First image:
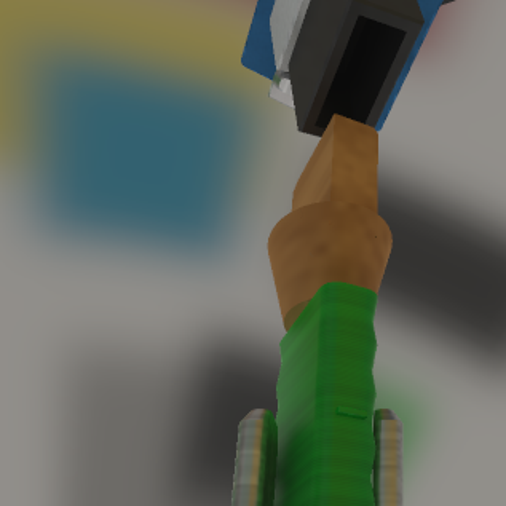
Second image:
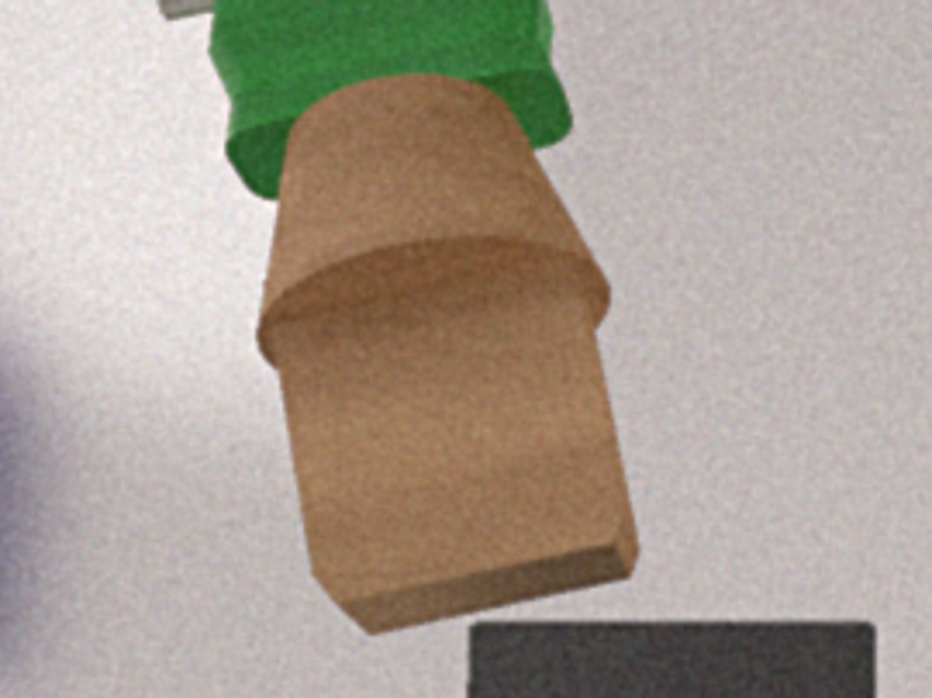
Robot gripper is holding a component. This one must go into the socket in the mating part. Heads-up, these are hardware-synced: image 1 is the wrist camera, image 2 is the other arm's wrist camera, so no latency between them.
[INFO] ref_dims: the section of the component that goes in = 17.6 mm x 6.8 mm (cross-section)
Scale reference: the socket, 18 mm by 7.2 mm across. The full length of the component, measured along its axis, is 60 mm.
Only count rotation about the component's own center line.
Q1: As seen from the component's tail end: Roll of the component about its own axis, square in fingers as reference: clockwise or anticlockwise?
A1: clockwise
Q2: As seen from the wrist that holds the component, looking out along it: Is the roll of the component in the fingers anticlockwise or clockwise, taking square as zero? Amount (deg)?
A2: clockwise, 26°
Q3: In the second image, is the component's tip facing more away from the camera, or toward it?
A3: toward
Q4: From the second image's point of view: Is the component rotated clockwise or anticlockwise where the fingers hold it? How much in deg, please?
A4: anticlockwise, 26°
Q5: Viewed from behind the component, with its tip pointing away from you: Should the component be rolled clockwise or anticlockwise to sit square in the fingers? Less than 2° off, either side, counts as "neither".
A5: anticlockwise
